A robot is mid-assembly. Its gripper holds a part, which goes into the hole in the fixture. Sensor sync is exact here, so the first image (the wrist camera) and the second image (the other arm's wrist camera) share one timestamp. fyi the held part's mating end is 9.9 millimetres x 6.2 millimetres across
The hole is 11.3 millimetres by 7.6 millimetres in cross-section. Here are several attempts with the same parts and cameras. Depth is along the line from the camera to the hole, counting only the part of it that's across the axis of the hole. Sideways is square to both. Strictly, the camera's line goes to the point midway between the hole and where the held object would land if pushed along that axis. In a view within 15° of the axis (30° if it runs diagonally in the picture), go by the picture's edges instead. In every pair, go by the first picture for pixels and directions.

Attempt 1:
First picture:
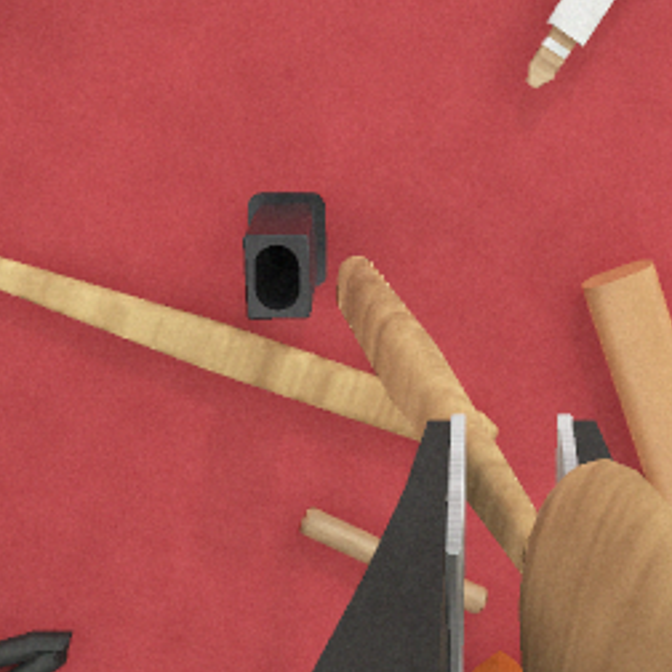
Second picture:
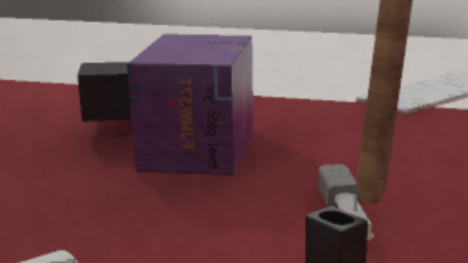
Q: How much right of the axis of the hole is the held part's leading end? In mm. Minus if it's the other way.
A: 13
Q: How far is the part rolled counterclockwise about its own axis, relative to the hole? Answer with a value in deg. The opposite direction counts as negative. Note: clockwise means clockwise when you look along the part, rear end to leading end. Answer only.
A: -10
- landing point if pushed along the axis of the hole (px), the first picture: [352, 278]
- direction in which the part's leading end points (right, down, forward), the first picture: [-0.22, -0.26, 0.94]
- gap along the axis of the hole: 2 mm

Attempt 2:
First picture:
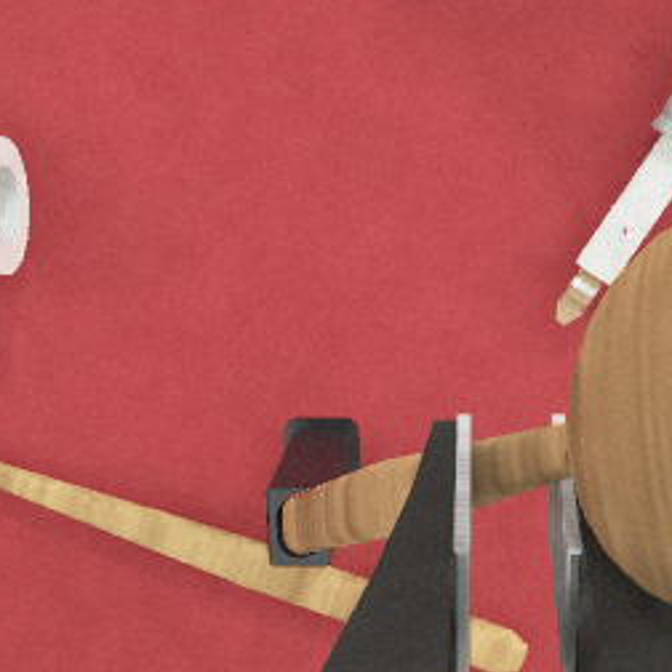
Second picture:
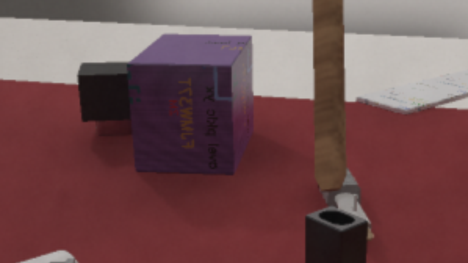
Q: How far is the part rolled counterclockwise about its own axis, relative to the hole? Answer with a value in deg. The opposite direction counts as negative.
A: 0
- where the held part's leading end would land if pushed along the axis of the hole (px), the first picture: [302, 510]
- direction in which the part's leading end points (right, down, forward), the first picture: [-0.33, 0.16, 0.93]
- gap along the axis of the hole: 7 mm
